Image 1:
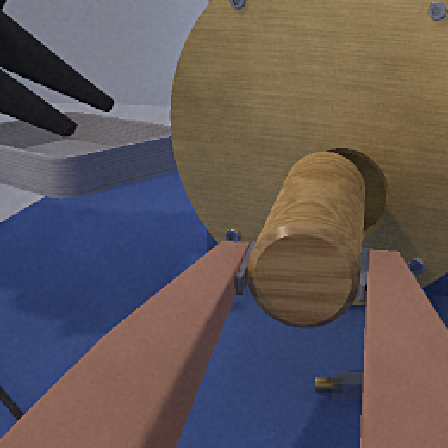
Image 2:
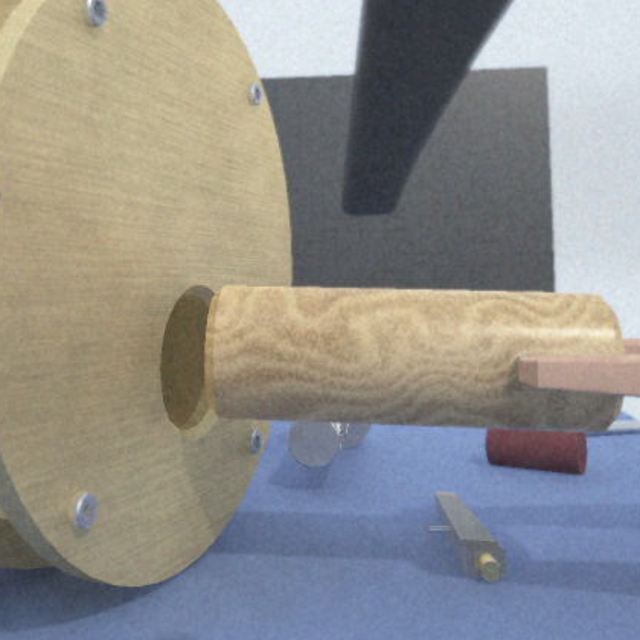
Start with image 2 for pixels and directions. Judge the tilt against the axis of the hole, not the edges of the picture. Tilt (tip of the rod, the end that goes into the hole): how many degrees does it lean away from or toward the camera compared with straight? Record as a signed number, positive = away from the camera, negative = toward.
-17.5°

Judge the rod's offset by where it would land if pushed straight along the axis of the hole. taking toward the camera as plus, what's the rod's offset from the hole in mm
+5.1 mm

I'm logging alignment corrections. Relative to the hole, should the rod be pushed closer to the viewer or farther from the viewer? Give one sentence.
It should be pushed farther from the viewer.

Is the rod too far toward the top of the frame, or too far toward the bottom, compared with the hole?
Too far toward the top
